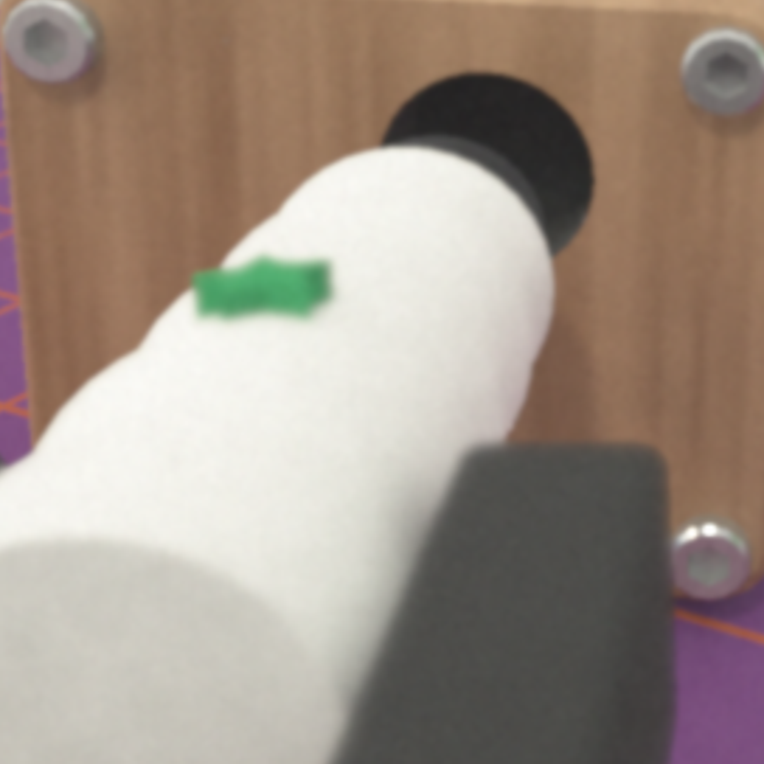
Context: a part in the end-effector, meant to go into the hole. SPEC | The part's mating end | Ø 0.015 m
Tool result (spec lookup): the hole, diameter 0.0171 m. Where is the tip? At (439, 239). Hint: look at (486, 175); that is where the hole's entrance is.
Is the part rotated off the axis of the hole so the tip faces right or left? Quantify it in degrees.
left, 4 degrees

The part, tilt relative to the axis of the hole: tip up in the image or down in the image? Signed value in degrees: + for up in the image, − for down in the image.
-6
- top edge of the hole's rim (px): (480, 71)
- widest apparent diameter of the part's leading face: 209 px
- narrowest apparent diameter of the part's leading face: 197 px
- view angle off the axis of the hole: 24 degrees
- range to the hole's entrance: 12.0 cm
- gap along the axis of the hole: 14.1 mm
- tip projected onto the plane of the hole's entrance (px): (486, 168)
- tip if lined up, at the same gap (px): (439, 247)
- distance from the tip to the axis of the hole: 0.6 mm
